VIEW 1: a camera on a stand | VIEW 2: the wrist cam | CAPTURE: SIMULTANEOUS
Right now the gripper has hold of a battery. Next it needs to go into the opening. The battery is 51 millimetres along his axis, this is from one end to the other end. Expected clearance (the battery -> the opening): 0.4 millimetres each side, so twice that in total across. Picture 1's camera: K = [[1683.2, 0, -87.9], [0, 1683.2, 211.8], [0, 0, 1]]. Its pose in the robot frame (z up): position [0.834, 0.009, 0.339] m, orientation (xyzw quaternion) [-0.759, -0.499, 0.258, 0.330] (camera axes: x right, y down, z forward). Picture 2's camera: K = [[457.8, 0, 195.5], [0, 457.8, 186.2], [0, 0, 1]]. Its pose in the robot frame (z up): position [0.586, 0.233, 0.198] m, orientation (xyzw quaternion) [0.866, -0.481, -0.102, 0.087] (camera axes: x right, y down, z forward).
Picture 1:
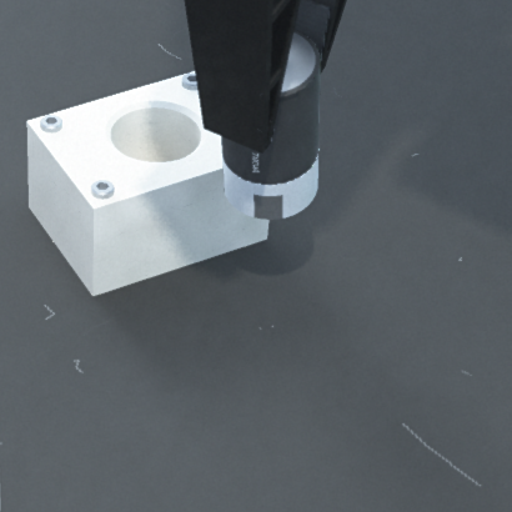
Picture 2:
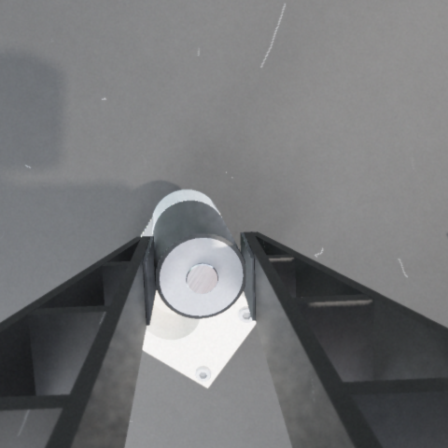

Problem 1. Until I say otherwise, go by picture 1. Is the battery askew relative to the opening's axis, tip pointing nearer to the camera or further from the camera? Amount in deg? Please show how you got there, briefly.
If it were straight, the battery would be seen about 51° from end-on
It's seen about 40° from end-on
Its rear end leans 51 - 40 = 11° nearer to the camera, so its tip points further from the camera
=> 11° further
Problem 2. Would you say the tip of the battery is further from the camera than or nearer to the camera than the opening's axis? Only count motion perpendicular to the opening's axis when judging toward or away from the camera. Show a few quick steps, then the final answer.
Picture 1: tip at (270, 184), opening at (155, 130)
Picture 2: tip at (185, 222), opening at (168, 313)
Let g be the gap along the axis, d the offset away from picture 1's camera, and s the offset to the right in picture 1
s ≈ 33.4 mm
In picture 1 it looks -13.8 mm out along the axis: 0.79 g + 0.61 d - 0.03 s = -13.8
In picture 2 it looks -3.5 mm across the axis (right is positive): -0.74 d - 0.68 s = -3.5
Solving: g = 3.8 mm, d = -26.0 mm
=> Nearer
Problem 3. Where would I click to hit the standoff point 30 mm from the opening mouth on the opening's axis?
(159, 47)
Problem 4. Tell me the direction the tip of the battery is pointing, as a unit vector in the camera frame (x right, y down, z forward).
[0.17, 0.63, 0.76]
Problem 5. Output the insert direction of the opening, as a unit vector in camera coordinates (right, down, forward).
[0.06, 0.76, 0.65]
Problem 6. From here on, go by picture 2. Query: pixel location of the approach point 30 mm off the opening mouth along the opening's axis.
(155, 357)
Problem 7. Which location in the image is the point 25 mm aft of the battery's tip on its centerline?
(192, 245)
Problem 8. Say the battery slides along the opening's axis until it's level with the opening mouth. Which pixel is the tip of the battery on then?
(186, 219)
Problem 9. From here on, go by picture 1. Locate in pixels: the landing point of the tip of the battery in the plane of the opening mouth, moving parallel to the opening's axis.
(269, 194)
